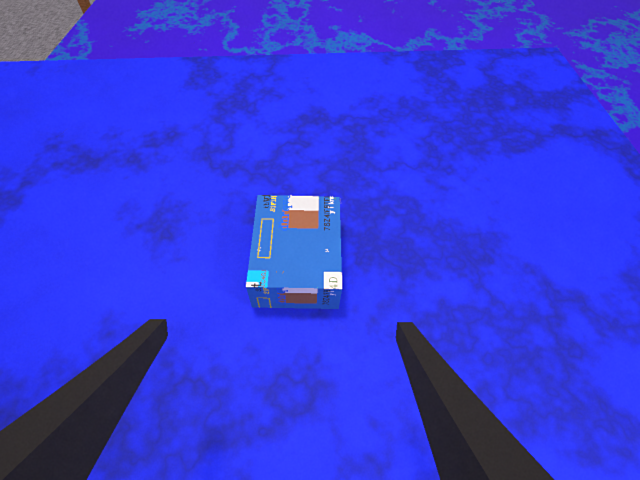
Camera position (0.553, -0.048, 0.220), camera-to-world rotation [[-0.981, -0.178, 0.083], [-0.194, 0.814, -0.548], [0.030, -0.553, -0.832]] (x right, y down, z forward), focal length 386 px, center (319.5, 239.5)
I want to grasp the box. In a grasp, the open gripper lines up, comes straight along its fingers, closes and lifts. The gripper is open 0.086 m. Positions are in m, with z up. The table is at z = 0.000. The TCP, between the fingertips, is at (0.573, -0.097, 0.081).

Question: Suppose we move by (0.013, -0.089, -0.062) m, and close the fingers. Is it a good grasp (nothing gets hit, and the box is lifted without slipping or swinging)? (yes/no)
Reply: yes
